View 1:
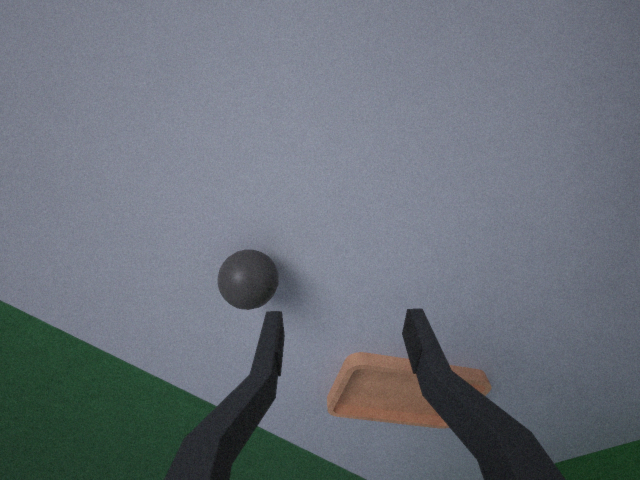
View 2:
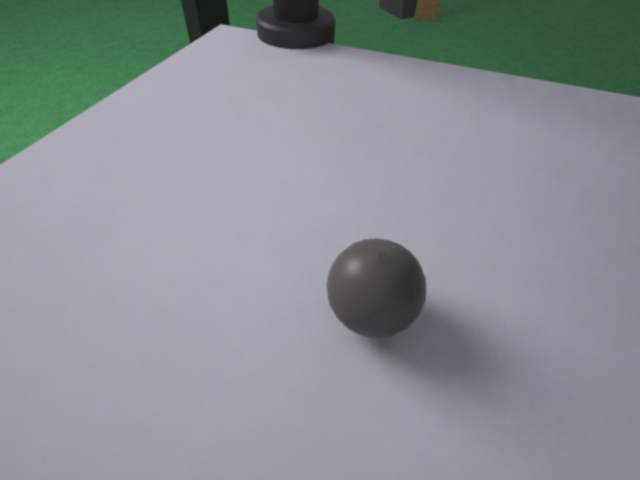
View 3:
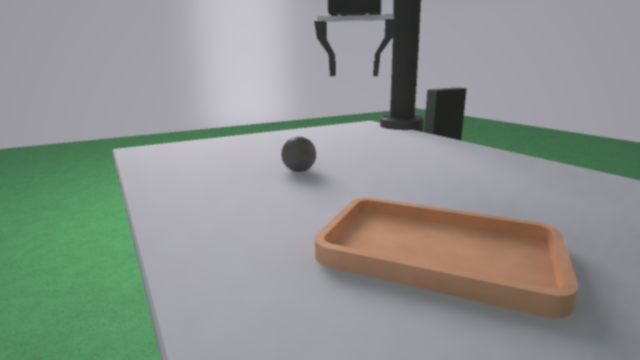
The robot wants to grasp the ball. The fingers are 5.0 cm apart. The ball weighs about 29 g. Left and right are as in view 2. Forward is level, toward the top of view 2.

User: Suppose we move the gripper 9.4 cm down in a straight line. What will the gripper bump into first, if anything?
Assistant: Nothing
